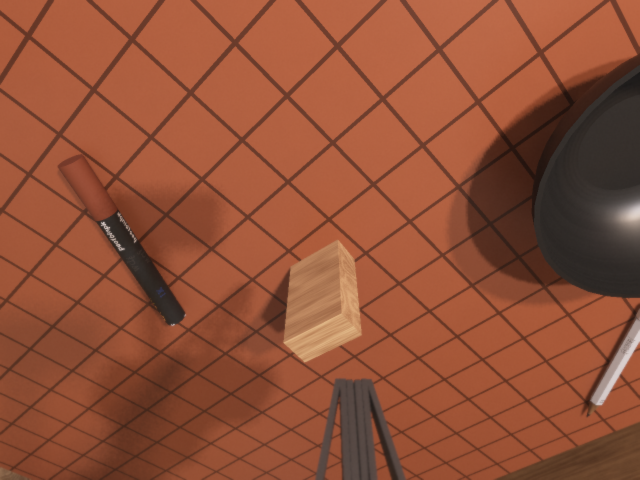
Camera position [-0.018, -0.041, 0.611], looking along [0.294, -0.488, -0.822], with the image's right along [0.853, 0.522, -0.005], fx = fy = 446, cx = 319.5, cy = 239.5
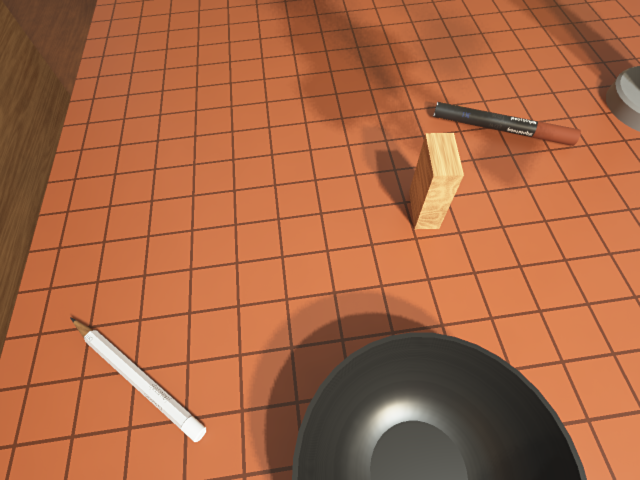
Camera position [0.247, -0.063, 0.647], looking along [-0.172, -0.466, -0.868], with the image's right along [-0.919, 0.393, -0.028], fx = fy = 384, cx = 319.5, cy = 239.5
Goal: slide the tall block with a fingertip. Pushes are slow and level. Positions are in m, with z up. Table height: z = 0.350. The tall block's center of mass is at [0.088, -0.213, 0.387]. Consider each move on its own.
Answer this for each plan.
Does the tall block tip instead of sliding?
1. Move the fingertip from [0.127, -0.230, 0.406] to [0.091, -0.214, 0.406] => Yes.
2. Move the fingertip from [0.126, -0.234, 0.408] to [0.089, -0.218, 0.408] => Yes.
